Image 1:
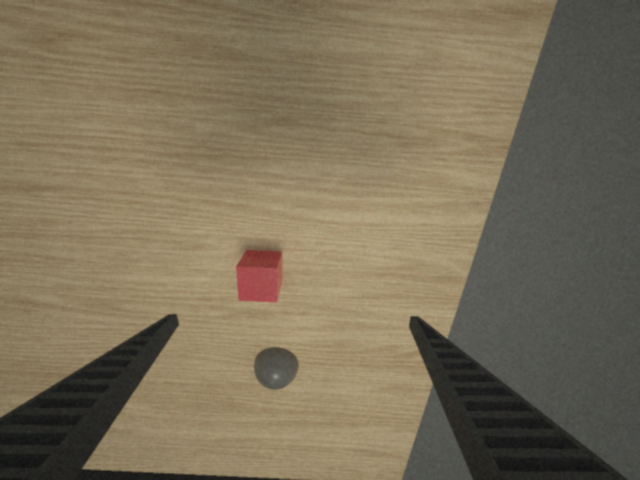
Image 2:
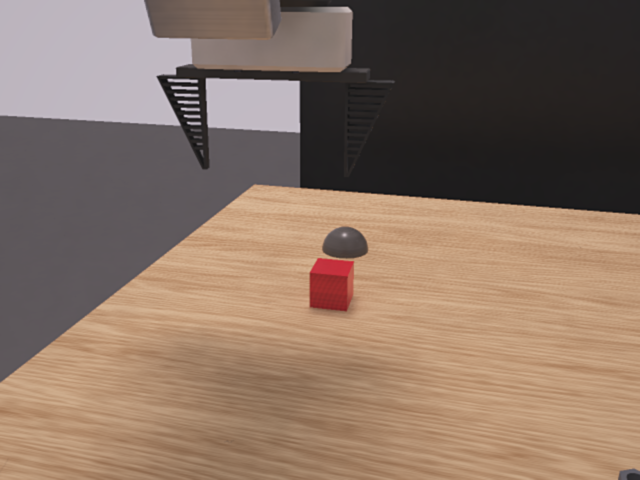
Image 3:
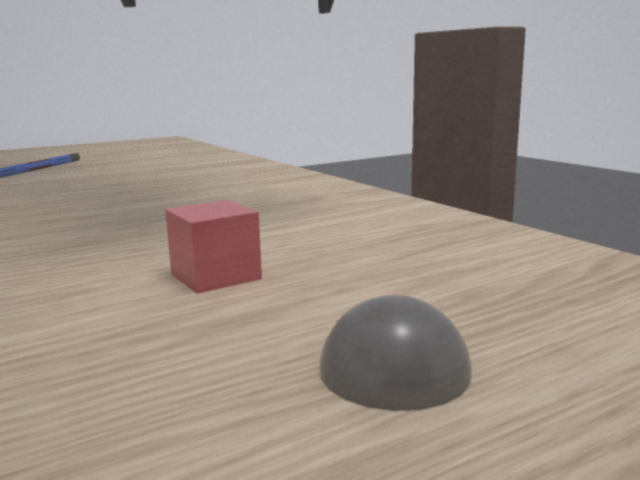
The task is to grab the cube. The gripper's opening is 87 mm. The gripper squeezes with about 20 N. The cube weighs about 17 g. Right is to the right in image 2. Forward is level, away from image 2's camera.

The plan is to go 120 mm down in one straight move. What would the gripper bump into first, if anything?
The table
